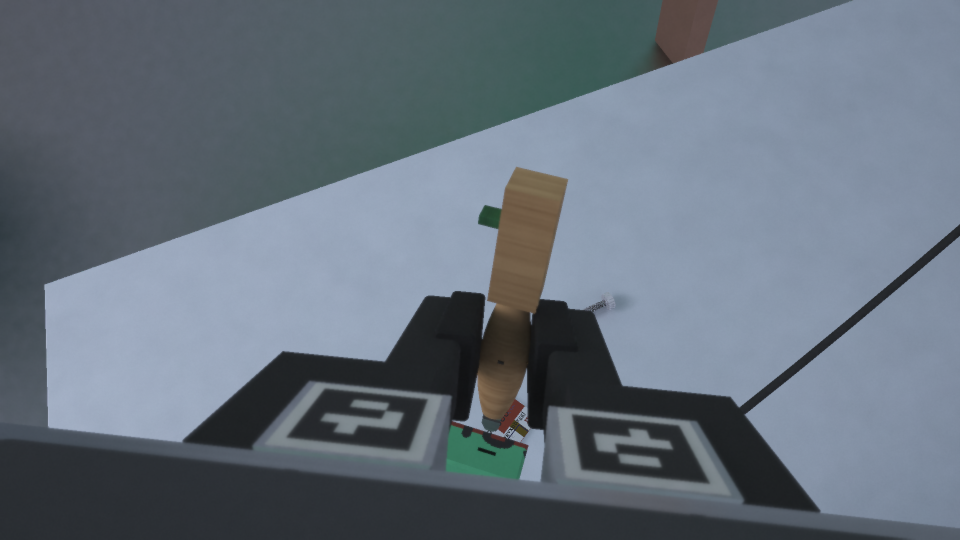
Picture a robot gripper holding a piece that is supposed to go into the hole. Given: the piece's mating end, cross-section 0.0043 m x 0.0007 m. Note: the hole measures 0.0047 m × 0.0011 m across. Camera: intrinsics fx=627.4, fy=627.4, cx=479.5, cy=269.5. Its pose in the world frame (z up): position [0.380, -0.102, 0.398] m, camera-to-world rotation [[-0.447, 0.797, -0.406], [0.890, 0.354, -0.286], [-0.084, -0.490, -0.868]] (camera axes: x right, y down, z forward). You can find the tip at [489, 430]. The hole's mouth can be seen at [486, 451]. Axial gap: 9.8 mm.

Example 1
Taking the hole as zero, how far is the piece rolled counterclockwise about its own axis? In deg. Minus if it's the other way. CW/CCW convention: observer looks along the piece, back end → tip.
0
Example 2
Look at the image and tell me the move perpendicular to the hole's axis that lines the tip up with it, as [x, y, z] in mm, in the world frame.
[-1.3, 0.1, -0.6]
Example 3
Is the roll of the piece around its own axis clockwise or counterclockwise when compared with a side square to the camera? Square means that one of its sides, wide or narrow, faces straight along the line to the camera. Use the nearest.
Clockwise
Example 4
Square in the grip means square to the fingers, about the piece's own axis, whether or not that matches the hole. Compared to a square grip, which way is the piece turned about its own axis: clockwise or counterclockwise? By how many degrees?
Clockwise, 10 deg
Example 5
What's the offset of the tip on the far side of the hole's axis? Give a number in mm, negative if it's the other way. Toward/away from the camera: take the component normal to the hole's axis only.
-1.3
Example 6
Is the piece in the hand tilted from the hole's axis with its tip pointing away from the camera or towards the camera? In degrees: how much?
Away, 1 deg
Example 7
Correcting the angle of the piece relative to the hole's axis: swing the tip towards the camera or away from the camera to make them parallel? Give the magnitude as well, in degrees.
Towards, 1 deg
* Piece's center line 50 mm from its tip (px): [521, 266]
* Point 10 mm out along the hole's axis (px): [492, 425]
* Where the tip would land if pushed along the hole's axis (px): [484, 455]
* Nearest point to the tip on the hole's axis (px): [492, 426]
